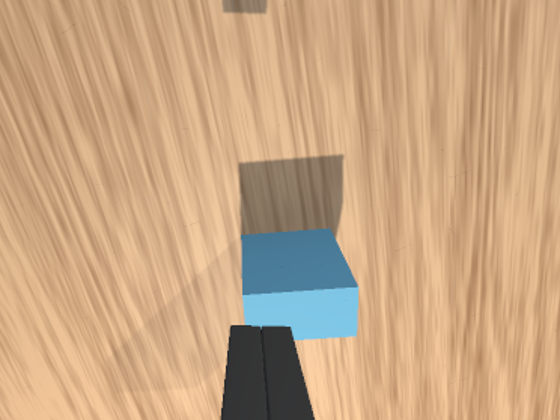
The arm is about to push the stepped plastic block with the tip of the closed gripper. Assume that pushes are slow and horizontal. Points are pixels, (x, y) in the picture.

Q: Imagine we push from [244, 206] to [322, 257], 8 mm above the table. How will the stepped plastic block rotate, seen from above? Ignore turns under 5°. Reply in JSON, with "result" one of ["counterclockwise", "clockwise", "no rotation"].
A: {"result": "clockwise"}

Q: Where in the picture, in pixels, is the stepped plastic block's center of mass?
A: [292, 284]

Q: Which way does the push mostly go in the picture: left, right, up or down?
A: right
